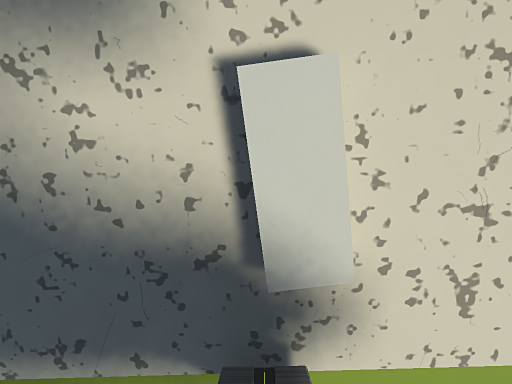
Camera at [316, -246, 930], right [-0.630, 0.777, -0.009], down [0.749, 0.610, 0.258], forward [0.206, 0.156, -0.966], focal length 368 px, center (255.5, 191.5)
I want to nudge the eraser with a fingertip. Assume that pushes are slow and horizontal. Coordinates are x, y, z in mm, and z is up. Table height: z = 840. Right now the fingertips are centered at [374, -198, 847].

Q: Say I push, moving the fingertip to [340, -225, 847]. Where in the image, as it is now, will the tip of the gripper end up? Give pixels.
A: [266, 232]

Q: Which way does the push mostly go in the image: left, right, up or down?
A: up

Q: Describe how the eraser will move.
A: It slides, and turns clockwise by about 5° (seen from above).

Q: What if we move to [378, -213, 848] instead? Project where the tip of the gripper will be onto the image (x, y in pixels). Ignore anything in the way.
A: [210, 365]

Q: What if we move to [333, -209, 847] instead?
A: [334, 247]

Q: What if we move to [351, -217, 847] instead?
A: [264, 281]

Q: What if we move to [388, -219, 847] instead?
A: [172, 372]
